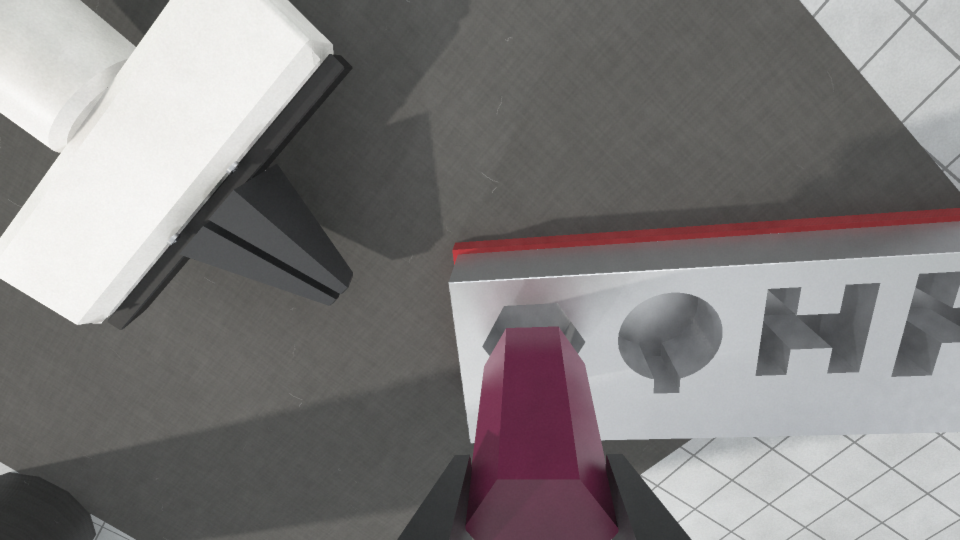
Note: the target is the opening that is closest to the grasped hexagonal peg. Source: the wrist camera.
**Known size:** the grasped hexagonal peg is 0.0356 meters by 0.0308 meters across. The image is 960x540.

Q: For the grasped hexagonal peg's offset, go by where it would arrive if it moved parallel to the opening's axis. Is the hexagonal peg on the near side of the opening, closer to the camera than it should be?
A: No
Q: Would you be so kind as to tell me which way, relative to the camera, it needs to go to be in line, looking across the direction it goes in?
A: Toward the camera
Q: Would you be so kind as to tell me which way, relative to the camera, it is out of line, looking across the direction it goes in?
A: Away from the camera
